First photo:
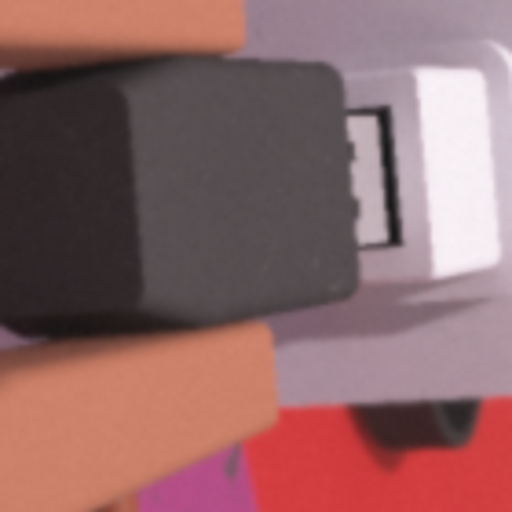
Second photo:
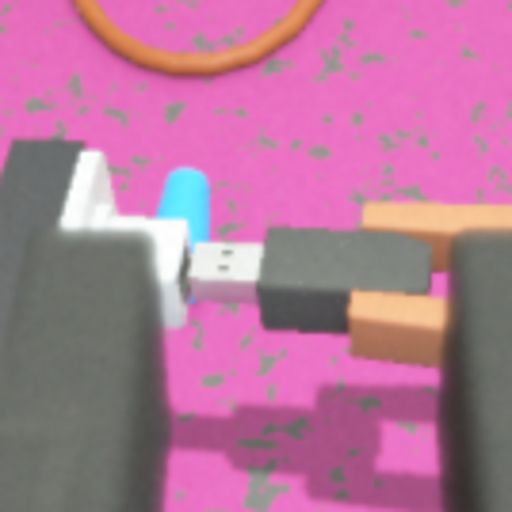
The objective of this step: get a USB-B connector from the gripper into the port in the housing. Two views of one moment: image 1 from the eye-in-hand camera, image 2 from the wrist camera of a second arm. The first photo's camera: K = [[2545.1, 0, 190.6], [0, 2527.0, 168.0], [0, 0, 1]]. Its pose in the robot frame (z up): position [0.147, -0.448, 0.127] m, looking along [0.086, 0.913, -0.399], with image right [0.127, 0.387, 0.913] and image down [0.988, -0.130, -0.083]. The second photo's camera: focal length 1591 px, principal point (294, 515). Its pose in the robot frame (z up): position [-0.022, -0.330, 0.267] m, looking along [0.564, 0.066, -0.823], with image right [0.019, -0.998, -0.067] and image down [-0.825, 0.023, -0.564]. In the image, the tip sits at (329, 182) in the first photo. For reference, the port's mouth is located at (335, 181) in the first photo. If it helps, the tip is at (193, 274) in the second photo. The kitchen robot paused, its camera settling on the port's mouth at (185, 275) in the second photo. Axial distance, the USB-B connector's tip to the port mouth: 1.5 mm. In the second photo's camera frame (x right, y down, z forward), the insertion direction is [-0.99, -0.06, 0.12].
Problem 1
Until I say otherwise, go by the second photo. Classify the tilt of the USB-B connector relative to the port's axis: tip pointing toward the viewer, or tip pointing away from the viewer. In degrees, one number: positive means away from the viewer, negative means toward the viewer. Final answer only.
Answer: 0
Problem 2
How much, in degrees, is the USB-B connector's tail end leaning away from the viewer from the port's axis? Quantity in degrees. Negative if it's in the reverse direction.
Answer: 0
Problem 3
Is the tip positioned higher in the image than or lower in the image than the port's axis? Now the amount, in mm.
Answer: Higher, 0.2 mm
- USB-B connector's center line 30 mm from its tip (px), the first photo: (130, 197)
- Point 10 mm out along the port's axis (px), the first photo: (278, 186)
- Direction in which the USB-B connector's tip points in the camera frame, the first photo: [0.40, -0.02, 0.91]
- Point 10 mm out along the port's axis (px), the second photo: (243, 277)
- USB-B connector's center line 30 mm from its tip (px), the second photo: (371, 283)
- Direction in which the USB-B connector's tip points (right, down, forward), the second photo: [-0.99, -0.07, 0.12]
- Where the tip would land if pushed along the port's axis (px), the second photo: (185, 274)
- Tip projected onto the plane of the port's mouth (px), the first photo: (337, 182)
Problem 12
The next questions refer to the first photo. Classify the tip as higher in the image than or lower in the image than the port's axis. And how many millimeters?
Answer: Lower, 0.1 mm
